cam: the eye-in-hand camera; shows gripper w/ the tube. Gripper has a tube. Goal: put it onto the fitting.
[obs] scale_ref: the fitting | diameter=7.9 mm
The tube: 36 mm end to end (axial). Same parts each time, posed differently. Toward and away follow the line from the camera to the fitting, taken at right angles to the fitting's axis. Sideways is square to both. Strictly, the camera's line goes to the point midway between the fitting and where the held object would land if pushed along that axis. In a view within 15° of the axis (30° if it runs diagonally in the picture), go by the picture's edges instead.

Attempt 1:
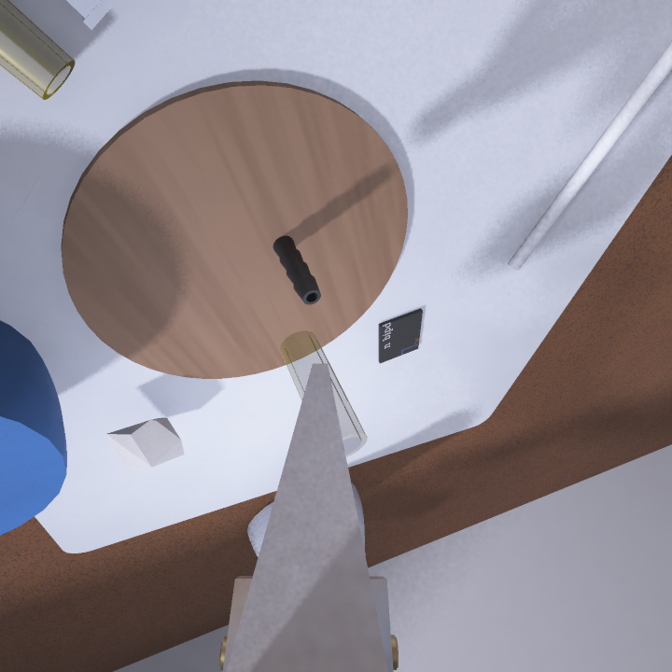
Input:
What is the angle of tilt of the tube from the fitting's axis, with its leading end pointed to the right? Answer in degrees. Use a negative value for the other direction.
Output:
0

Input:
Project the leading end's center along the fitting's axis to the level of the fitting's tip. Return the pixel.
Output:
[282, 309]

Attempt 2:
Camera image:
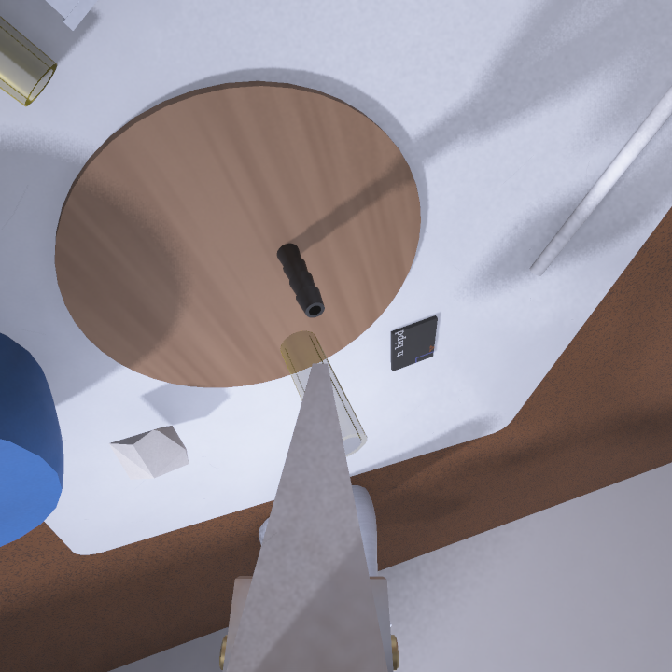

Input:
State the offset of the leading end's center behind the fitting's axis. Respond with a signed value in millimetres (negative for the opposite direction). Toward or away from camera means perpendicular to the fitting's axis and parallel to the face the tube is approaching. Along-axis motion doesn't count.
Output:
2.4

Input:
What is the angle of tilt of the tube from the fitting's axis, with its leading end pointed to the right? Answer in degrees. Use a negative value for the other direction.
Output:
-2

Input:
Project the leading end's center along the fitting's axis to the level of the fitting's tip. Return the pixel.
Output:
[291, 326]

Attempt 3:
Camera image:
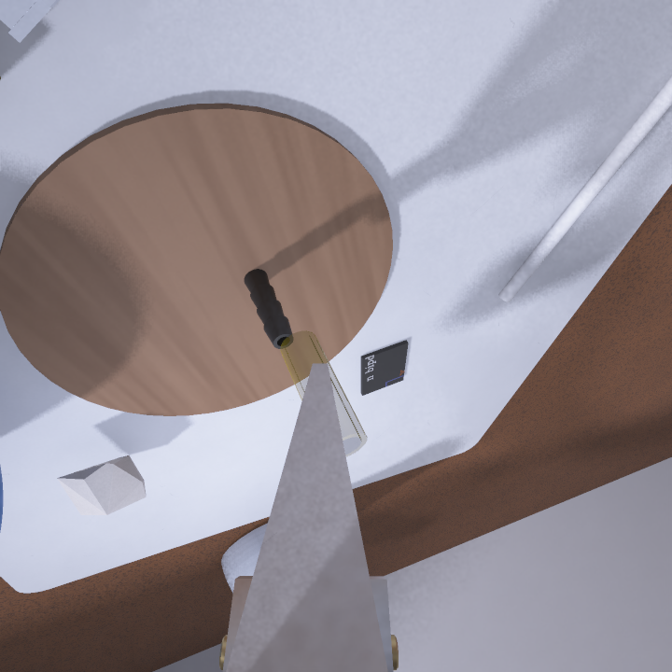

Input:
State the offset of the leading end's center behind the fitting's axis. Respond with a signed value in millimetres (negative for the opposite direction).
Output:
3.7

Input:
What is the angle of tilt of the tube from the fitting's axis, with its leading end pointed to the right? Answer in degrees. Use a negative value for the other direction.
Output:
0

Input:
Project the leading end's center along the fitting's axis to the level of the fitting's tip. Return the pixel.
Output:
[298, 343]

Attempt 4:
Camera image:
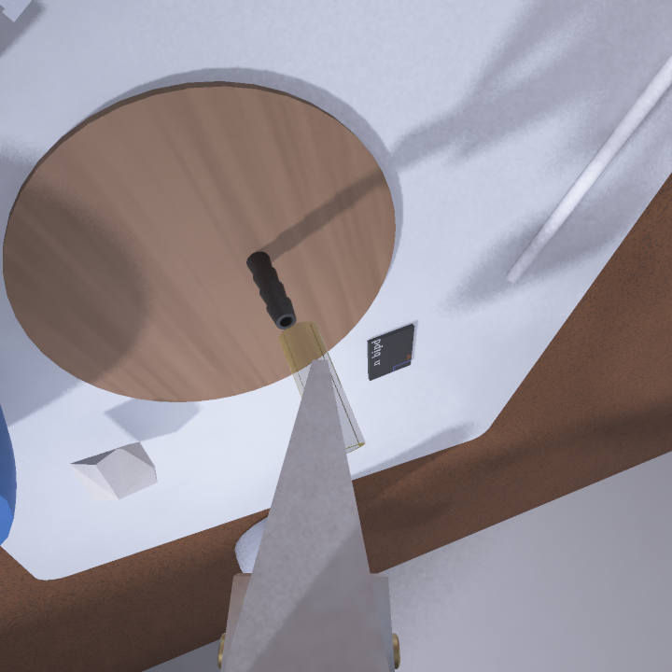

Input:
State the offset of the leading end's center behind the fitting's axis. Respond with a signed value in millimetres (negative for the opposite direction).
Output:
0.4

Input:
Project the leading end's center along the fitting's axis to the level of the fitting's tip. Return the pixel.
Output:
[292, 320]

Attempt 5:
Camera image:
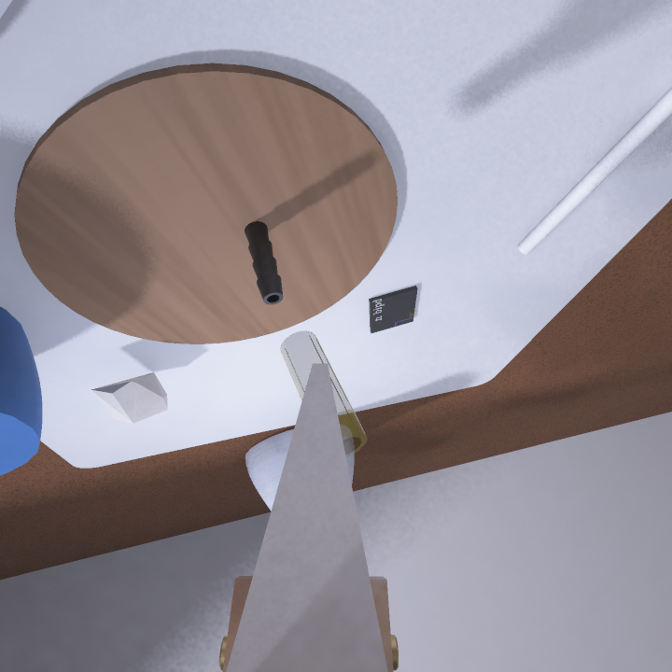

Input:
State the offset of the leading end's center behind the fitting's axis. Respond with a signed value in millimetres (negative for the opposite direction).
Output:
2.2

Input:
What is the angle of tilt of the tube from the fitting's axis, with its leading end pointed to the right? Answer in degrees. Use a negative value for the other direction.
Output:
-8

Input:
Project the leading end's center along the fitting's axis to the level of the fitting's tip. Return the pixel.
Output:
[286, 299]

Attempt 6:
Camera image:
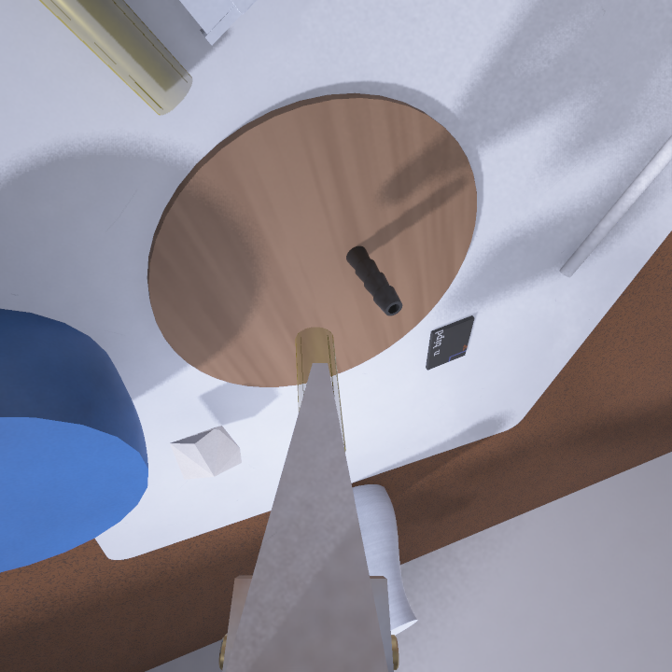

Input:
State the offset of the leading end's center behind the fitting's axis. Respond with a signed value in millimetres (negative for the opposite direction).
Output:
-12.1

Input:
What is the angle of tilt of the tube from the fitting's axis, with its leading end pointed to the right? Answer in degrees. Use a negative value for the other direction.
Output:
17

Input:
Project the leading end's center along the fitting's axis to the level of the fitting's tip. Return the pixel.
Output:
[310, 331]

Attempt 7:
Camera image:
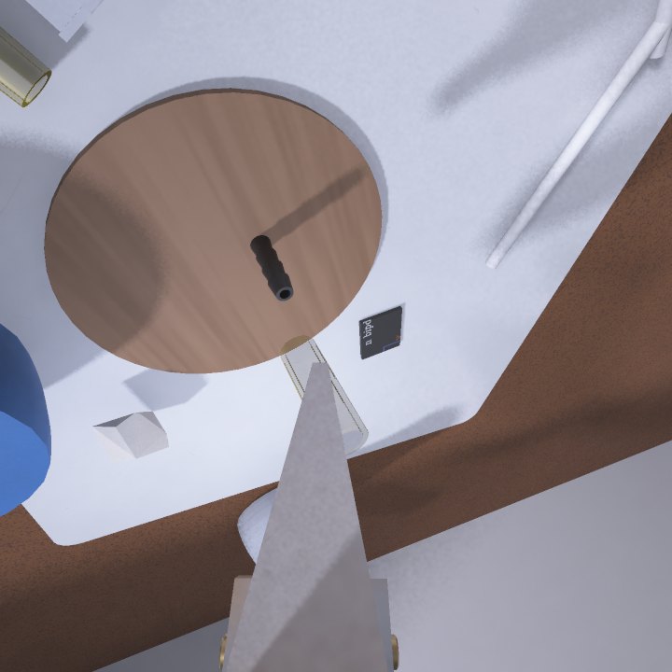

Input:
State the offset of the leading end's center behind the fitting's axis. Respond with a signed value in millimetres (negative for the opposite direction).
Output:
-0.9

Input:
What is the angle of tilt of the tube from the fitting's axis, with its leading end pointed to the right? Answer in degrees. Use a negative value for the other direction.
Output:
-3

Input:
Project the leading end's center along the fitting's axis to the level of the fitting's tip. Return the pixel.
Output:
[273, 297]

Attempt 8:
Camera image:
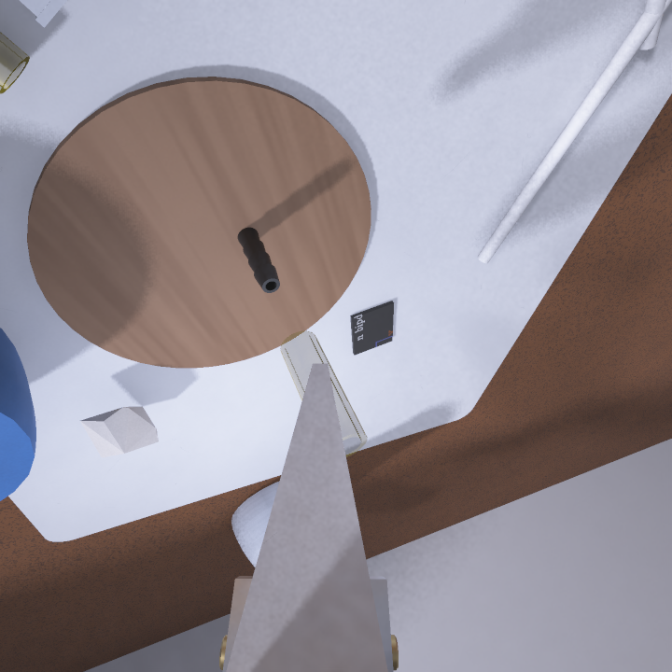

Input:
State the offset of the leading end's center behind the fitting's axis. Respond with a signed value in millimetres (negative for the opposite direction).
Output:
0.0

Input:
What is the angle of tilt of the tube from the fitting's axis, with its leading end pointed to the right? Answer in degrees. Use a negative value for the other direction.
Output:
0

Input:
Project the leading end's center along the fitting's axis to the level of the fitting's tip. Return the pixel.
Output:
[271, 285]
